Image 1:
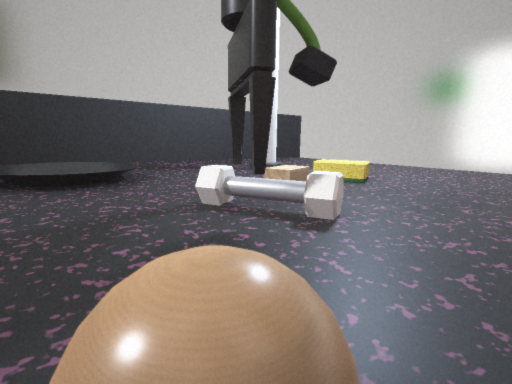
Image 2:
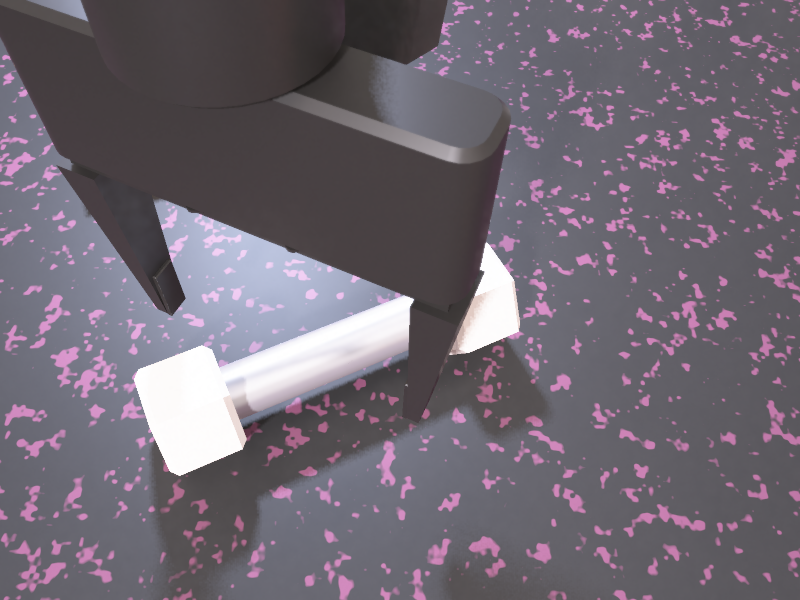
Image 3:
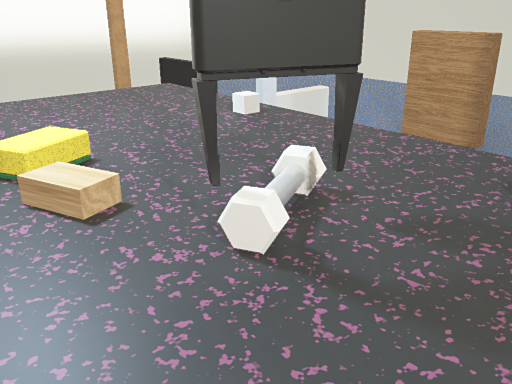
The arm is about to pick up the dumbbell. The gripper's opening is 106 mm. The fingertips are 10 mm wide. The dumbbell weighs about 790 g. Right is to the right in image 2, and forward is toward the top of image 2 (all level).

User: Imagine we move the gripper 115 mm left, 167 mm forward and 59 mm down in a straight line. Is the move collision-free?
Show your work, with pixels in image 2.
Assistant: Path of the gripper's tip: [288, 355] to [130, 159]
Height above the table: 46 mm to -14 mm
After 43 mm, a finger hits the dumbbell at [356, 337].
Answer: No.
